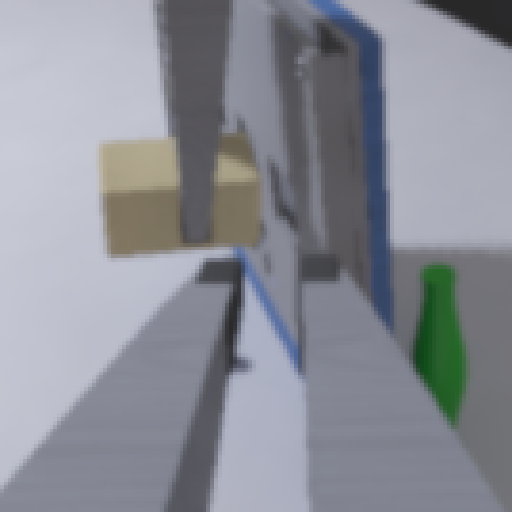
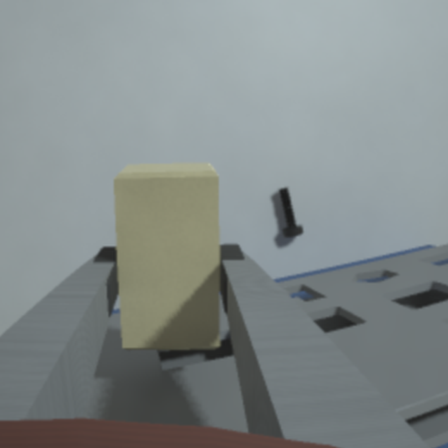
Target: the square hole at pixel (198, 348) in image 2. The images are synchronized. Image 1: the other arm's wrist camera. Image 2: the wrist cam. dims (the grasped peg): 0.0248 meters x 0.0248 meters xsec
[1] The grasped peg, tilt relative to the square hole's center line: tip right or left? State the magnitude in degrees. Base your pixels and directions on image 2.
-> 7° left
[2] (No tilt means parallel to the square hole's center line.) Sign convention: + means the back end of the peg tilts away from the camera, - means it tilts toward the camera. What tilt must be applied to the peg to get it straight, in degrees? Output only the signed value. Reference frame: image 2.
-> +6
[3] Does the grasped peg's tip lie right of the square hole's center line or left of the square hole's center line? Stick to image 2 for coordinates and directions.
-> Left
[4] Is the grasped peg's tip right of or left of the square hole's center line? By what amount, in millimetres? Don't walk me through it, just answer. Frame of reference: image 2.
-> 7.0 mm left
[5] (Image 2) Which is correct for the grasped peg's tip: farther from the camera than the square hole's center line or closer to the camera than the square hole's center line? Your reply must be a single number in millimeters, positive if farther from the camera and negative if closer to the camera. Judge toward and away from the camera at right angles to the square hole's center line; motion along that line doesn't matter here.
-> -14.6
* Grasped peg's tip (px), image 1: [254, 187]
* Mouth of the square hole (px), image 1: [283, 204]
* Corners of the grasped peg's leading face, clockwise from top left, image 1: [248, 137], [262, 180], [259, 239], [246, 194]
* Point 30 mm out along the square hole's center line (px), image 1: [193, 227]
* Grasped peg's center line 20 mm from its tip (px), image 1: [188, 193]
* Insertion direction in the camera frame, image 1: [0.94, -0.24, 0.24]
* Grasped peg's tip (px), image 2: [172, 332]
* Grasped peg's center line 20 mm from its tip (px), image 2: [169, 263]
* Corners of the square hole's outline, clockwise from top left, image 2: [154, 344], [229, 329], [248, 352], [162, 370]
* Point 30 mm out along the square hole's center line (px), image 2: [183, 253]
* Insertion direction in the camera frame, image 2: [0.16, 0.98, 0.07]
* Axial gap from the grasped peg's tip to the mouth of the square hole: 10.9 mm
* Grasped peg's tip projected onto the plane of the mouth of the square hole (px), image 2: [178, 368]
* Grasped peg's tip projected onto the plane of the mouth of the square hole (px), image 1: [288, 179]
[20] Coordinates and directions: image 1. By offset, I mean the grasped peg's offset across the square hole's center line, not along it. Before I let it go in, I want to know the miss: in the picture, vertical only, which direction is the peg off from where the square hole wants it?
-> Up
